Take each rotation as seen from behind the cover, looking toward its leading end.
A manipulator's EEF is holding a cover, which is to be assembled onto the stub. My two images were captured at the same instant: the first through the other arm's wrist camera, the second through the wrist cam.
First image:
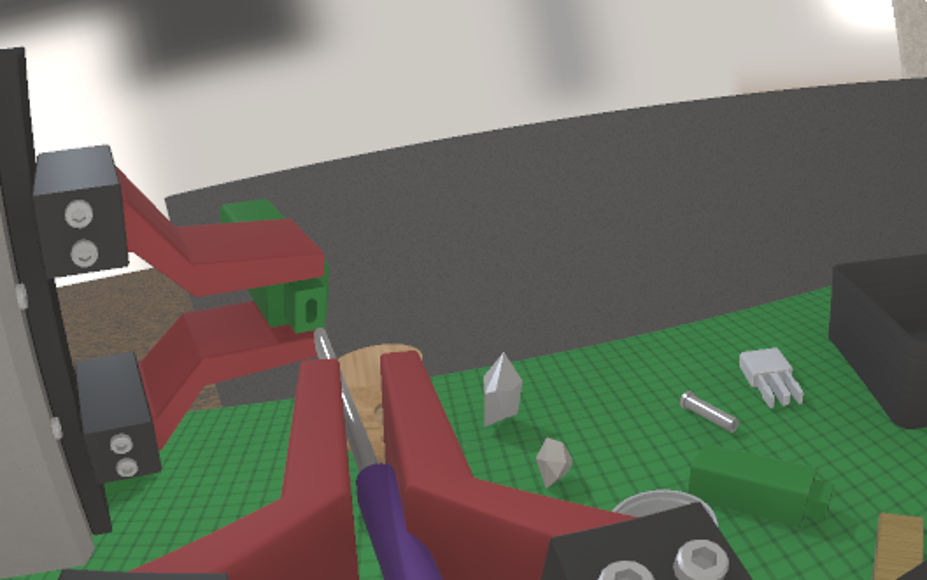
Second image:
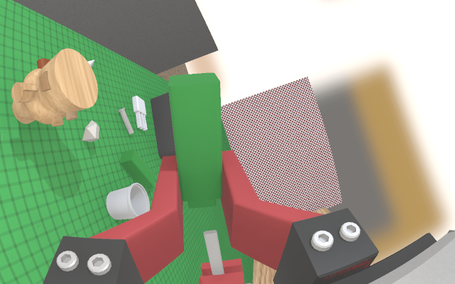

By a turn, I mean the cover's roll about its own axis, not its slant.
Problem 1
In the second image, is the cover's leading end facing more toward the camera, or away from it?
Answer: away
